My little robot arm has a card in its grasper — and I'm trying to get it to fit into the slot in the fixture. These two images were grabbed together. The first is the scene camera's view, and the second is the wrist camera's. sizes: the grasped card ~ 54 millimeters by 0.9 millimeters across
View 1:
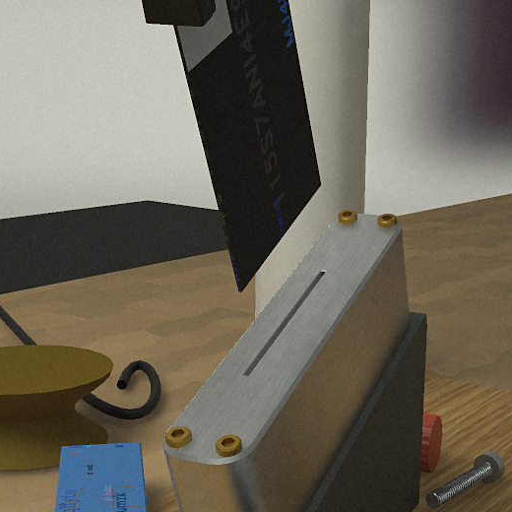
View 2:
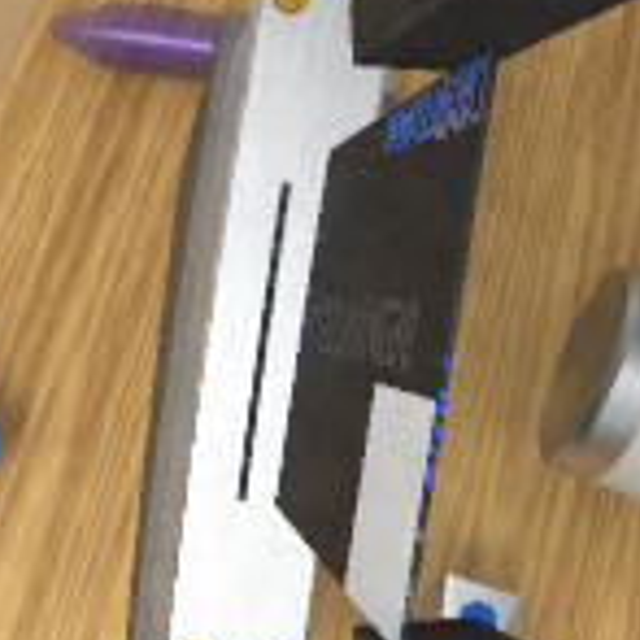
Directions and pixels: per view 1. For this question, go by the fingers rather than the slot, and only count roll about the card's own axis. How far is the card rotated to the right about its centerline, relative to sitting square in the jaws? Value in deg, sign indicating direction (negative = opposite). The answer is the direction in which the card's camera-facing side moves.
-9
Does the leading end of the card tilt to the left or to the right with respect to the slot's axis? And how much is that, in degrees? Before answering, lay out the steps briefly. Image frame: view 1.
Leading end at (283, 235)
50 mm back along its center line: (247, 63)
If it were straight, that would be at (255, 58)
The difference has a component of 9.0 px to the left
At about 4.08 px/mm, that's 9.0 / 4.08 = 2.2 mm
Its tail end leans asin(2.2 / 50) = 3° that way, so its leading end points to the right
Answer: Right, 3°
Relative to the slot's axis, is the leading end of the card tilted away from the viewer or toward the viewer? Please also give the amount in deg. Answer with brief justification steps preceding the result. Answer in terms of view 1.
Leading end at (283, 235)
50 mm back along its center line: (247, 63)
If it were straight, that would be at (255, 58)
The difference has a component of 3.5 px toward the viewer
At about 1.34 px/mm, that's 3.5 / 1.34 = 2.6 mm
Its tail end leans asin(2.6 / 50) = 3° that way, so its leading end points away from the viewer
Answer: Away, 3°
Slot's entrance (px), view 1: (287, 319)
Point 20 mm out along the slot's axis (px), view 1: (277, 258)
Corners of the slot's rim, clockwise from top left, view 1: (320, 271), (324, 272), (249, 373), (244, 372)
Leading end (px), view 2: (303, 328)
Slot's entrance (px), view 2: (263, 340)
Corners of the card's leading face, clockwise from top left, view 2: (327, 159), (333, 160), (281, 497), (275, 496)
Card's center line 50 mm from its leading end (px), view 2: (368, 337)
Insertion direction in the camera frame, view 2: [-0.27, 0.05, 0.96]
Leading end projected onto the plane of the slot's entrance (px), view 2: (276, 335)
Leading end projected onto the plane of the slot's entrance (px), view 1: (295, 317)
